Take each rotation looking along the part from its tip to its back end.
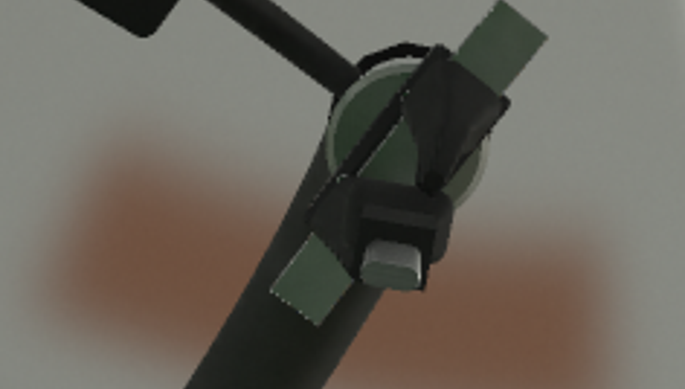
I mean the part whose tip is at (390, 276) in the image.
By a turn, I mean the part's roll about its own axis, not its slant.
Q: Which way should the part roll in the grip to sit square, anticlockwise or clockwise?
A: Clockwise
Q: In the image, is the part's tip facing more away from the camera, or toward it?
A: Toward
